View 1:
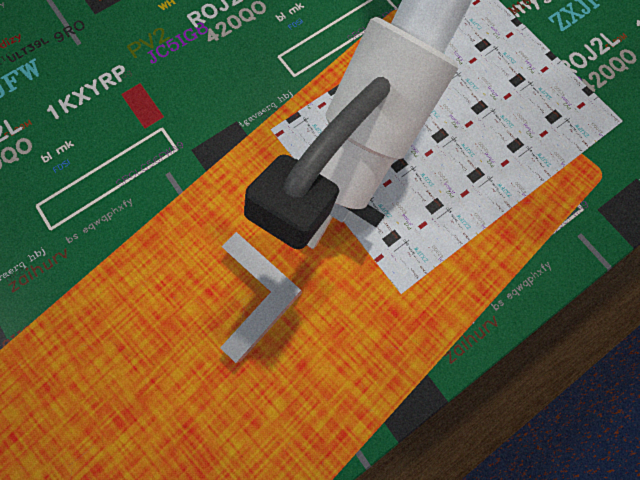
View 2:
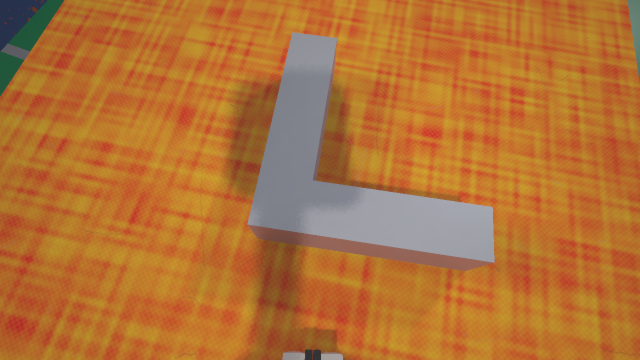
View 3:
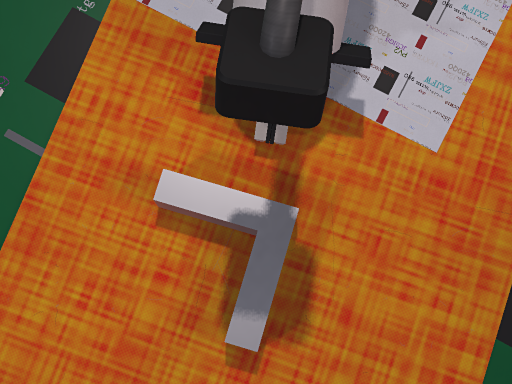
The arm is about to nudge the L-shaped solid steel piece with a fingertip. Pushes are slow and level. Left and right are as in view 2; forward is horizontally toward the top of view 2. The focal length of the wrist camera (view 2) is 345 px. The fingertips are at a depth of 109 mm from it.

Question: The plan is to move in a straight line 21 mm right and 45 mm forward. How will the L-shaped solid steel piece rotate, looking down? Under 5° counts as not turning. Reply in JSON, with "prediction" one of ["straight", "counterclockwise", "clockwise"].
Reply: {"prediction": "counterclockwise"}
